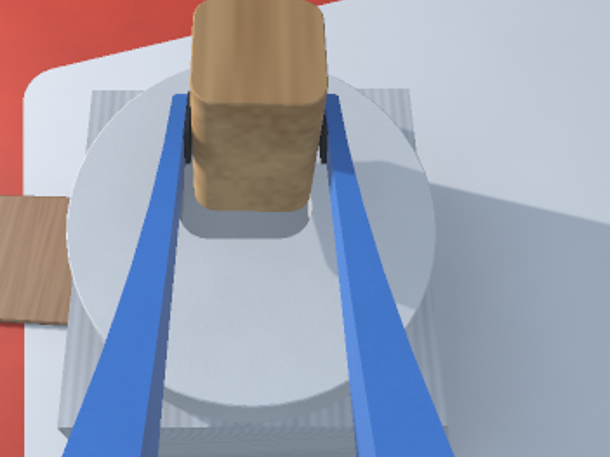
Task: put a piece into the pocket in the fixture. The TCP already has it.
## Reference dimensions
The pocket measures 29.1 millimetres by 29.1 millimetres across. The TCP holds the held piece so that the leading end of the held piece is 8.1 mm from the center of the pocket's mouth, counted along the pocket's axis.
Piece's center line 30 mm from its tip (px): (257, 78)
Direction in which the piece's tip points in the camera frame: [-0.03, 0.61, 0.79]
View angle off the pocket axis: 25°
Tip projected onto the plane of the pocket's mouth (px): (252, 177)

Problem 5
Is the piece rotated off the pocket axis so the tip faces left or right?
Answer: Left

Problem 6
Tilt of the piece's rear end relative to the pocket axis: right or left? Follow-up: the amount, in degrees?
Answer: Right, 2°

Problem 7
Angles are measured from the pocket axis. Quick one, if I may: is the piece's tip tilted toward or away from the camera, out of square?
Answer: Toward
